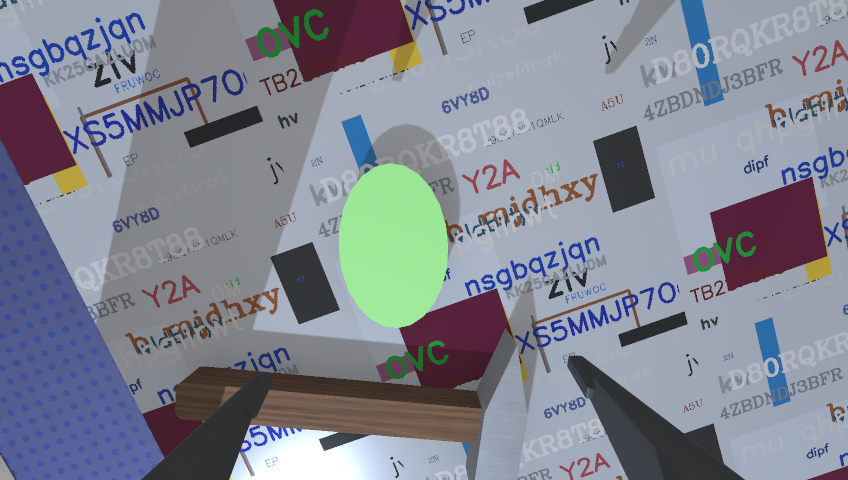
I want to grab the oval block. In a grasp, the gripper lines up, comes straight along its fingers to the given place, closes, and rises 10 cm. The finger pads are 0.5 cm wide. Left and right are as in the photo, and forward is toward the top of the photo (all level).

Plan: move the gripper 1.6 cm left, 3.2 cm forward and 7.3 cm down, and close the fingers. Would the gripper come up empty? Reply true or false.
false

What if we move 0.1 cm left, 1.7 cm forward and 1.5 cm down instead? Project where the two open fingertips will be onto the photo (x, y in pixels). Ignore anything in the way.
(281, 316) and (549, 302)

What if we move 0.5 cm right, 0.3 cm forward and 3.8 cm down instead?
(316, 326) and (543, 314)

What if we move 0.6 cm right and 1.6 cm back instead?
(289, 418) and (579, 400)

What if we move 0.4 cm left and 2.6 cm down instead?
(286, 345) and (532, 332)
